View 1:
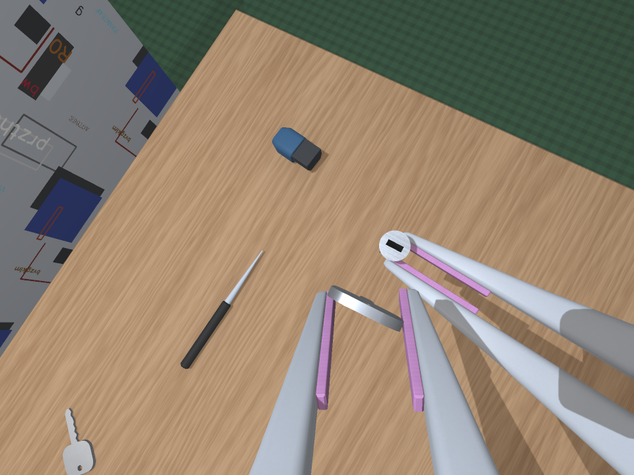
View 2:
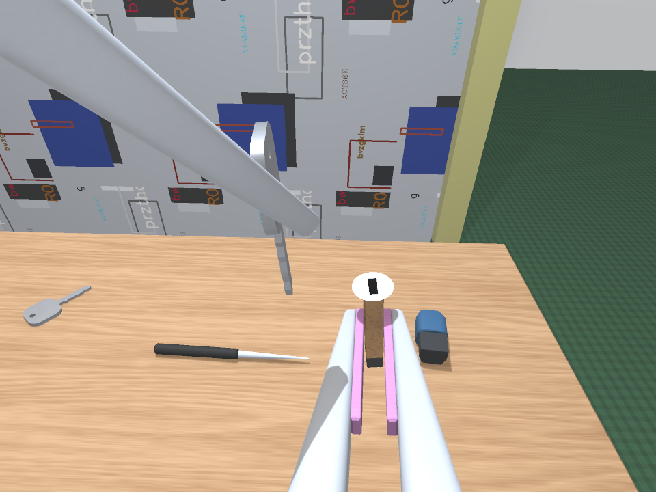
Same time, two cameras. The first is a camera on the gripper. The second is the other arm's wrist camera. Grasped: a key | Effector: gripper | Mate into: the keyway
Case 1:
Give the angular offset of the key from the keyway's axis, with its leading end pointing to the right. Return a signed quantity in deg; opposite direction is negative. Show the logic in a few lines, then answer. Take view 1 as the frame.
Leading end at (366, 301)
30 mm back along its center line: (365, 305)
If it were straight, that would be at (365, 305)
The difference has a component of 0.0 px to the left
At about 3.18 px/mm, that's 0.0 / 3.18 = 0.0 mm
Its tail end leans asin(0.0 / 30) = 0° that way
Answer: 0

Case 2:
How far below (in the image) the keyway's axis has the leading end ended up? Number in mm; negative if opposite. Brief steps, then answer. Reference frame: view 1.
Leading end at (366, 301), keyway at (394, 245)
Gap along the axis ≈ 0.1 mm
Pushed straight in, it lands at (366, 301)
Its miss has a component of 55.2 px toward the bottom of the picture
Scale that way ≈ 2.56 px/mm
Offset = 55.2 / 2.56 = 21.6 mm
Answer: 21.6

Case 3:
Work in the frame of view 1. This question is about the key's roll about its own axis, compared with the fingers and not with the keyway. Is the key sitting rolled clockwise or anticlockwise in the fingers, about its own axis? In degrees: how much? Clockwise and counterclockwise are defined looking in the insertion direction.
clockwise, 28°

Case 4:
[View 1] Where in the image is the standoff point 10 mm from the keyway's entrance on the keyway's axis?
(396, 243)

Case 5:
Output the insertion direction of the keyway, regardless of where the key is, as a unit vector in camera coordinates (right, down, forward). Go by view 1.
[0.15, 0.10, 0.98]

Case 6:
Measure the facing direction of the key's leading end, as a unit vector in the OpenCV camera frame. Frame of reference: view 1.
[0.15, 0.10, 0.98]

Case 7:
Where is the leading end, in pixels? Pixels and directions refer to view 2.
(289, 292)

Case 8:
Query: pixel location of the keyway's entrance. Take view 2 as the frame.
(372, 286)

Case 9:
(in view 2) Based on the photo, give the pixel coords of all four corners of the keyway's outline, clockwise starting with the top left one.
(367, 278), (375, 278), (378, 294), (369, 294)

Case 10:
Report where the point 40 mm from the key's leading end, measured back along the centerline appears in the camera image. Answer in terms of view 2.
(266, 169)

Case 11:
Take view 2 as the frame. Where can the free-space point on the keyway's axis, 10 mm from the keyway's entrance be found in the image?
(372, 259)

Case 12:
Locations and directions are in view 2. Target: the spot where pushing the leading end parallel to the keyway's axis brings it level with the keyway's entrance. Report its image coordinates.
(289, 292)
